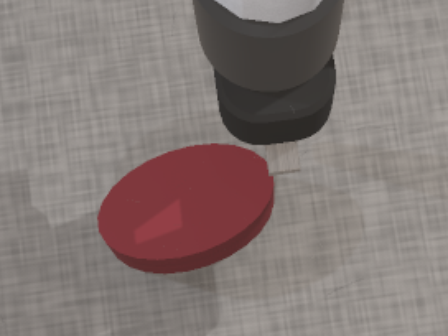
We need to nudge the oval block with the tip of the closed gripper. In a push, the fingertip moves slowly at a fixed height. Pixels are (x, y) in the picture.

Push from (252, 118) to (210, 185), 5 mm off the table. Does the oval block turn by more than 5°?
No.
